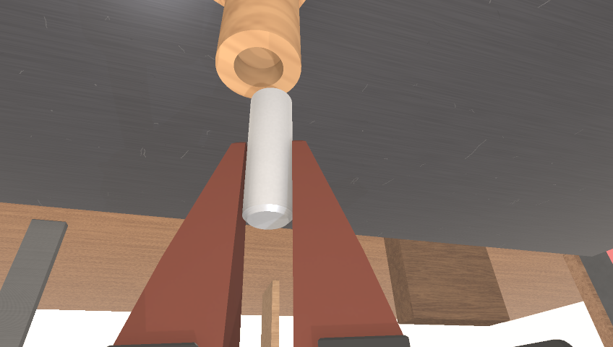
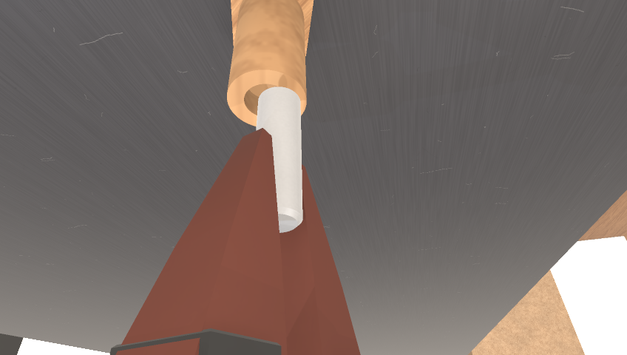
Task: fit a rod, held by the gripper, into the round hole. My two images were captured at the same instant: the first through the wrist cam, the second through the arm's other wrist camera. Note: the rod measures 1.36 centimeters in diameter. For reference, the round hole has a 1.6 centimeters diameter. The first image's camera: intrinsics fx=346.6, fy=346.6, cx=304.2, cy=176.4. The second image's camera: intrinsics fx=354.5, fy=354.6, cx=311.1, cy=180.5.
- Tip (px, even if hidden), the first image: (271, 100)
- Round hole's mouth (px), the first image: (258, 68)
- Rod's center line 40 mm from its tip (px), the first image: (268, 206)
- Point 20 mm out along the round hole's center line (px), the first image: (255, 113)
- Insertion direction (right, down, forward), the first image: [-0.03, -0.84, 0.55]
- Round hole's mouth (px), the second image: (267, 101)
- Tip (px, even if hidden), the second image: (279, 100)
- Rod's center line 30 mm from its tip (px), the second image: (277, 177)
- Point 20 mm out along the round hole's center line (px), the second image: (264, 146)
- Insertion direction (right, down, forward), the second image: [-0.03, -0.84, 0.55]
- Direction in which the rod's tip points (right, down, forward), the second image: [-0.03, -0.84, 0.55]
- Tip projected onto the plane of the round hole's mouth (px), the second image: (279, 85)
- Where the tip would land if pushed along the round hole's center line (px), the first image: (272, 86)
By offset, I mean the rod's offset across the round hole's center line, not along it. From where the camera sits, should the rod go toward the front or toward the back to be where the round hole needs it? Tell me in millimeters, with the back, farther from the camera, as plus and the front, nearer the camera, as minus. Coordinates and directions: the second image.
+7.6 mm
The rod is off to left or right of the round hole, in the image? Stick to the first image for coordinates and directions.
Right
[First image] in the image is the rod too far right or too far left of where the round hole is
too far right
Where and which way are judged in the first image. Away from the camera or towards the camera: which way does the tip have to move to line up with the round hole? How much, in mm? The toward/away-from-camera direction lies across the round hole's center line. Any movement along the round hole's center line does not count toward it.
Towards, 7.3 mm
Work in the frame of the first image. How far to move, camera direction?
7.3 mm toward the camera.
